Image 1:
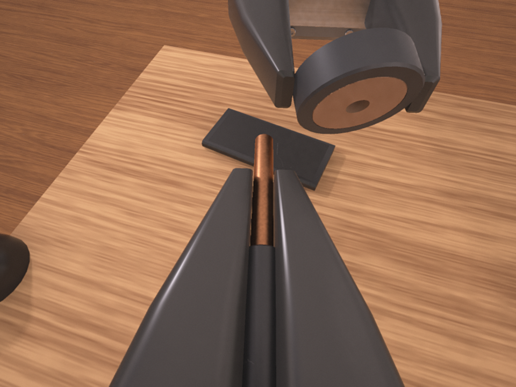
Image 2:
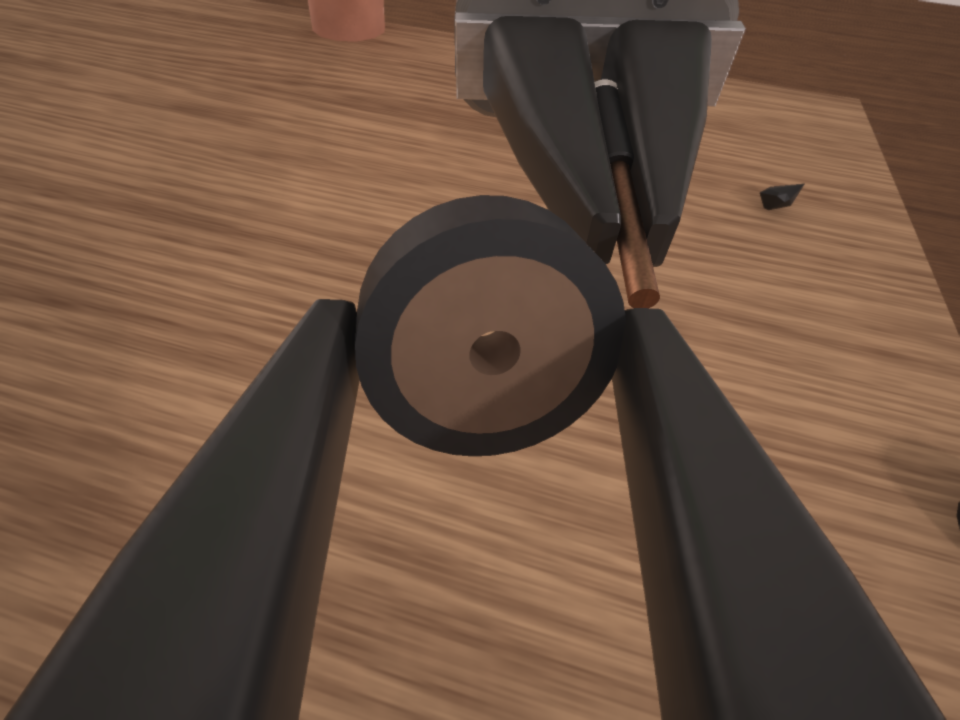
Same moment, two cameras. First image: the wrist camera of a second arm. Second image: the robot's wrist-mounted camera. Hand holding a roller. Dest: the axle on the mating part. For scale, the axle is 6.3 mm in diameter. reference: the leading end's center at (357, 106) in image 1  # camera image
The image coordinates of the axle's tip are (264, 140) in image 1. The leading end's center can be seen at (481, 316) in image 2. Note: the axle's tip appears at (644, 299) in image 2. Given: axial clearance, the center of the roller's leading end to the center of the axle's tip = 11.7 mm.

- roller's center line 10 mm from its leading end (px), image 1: (351, 82)
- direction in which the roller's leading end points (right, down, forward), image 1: [0.14, 0.96, -0.25]
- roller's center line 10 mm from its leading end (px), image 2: (491, 344)
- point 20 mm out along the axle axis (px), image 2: (661, 381)
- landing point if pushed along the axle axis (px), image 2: (482, 269)
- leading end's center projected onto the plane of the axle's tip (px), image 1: (363, 128)
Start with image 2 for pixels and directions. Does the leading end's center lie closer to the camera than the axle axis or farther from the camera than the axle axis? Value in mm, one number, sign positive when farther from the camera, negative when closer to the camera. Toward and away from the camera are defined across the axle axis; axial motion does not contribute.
-14.0
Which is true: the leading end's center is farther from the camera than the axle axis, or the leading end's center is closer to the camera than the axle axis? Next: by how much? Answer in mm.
closer, 14.0 mm
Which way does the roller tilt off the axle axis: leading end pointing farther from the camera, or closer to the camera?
farther
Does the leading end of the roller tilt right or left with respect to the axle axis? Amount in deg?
left, 14.5°
